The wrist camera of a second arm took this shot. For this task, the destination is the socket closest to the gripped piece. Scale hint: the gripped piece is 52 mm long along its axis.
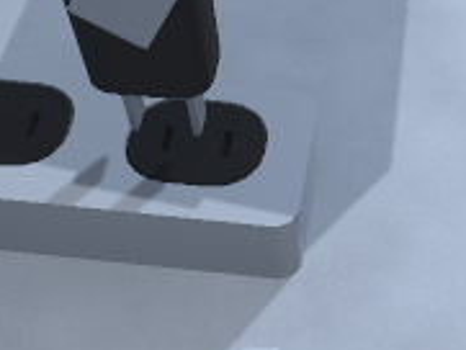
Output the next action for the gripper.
Move the gripped piece 4.6 mm to the right and 1.8 mm toward the viewer. Then guide it straight in.
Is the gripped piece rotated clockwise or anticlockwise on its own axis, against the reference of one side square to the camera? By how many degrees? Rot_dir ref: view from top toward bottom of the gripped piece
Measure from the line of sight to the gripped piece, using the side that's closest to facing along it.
clockwise, 21.0°
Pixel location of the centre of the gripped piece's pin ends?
[169, 122]
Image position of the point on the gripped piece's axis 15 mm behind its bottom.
[156, 68]
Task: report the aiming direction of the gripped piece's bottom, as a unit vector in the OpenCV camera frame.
[-0.04, 0.53, 0.85]
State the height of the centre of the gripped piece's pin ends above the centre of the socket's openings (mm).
5.0 mm
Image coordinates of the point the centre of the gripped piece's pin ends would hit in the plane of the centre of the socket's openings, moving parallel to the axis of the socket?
[173, 138]
